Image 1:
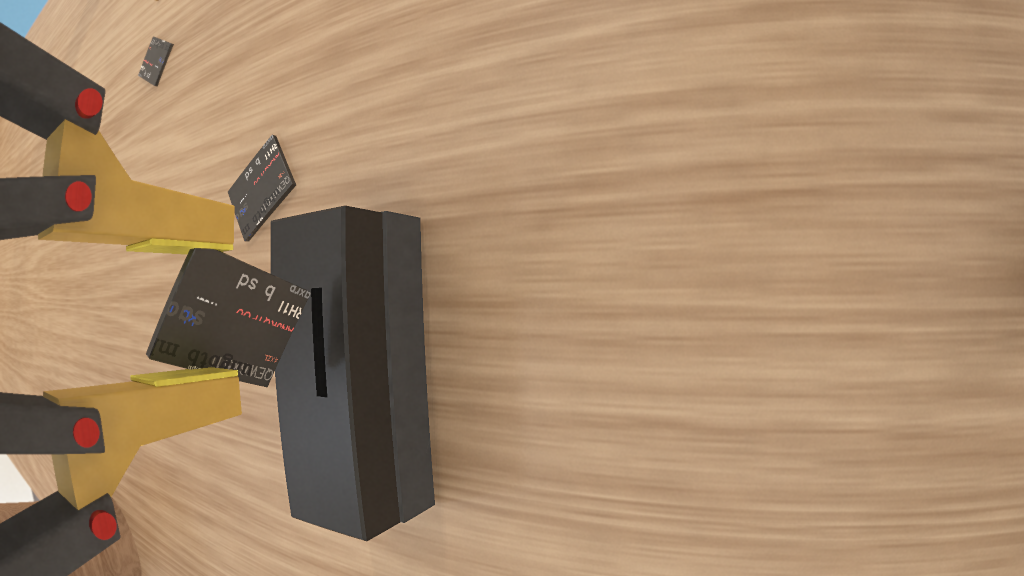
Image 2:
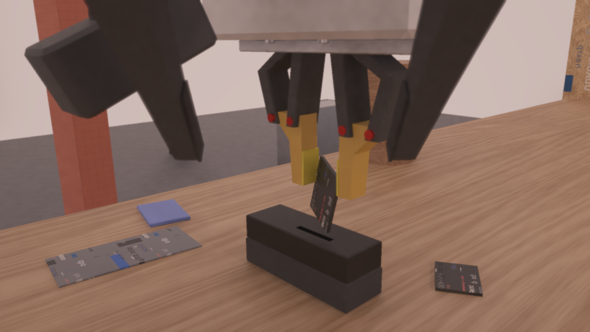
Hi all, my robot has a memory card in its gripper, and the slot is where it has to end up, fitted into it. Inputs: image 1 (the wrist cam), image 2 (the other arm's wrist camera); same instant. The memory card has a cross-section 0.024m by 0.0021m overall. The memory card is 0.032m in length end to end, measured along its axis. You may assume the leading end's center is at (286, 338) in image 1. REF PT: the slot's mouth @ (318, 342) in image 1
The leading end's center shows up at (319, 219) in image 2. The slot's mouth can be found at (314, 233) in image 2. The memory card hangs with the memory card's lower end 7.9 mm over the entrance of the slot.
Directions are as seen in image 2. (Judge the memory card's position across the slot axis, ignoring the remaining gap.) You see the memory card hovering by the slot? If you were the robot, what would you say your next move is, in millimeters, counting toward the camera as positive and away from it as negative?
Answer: +1 mm
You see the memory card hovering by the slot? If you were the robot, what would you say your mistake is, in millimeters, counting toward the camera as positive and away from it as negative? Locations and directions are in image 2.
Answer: -1 mm
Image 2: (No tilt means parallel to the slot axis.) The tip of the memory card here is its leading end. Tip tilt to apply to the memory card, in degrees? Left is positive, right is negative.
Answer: -9.9°
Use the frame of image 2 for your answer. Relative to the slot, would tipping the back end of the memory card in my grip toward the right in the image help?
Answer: No
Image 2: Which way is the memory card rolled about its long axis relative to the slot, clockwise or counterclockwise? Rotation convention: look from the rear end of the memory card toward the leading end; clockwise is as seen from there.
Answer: clockwise
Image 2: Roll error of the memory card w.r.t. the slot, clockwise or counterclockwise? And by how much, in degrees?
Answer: 23.4° clockwise
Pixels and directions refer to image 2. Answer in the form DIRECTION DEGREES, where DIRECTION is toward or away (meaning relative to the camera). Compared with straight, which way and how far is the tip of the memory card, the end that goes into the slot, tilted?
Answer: away 13.8
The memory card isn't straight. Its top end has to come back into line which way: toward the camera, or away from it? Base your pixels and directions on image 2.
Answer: away
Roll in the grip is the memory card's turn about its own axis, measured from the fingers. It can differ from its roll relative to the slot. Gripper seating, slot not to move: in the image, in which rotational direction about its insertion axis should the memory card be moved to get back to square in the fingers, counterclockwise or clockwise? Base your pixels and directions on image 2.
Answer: Counterclockwise
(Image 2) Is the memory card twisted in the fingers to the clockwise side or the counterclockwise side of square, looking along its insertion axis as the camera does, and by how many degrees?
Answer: the clockwise side, 23.8 degrees
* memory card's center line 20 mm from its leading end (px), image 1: (217, 316)
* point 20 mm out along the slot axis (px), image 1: (250, 349)
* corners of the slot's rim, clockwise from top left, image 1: (310, 288), (321, 287), (327, 397), (316, 396)
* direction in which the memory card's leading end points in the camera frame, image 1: [0.37, 0.29, 0.88]
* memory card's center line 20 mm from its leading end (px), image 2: (326, 187)
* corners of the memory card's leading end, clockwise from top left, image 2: (309, 206), (313, 205), (329, 233), (325, 233)
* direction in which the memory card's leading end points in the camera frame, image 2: [-0.15, 0.86, 0.49]
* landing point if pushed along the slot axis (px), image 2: (319, 232)
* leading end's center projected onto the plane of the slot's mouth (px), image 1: (311, 336)
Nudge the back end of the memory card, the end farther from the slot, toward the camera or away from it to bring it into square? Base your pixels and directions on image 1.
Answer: Away from it
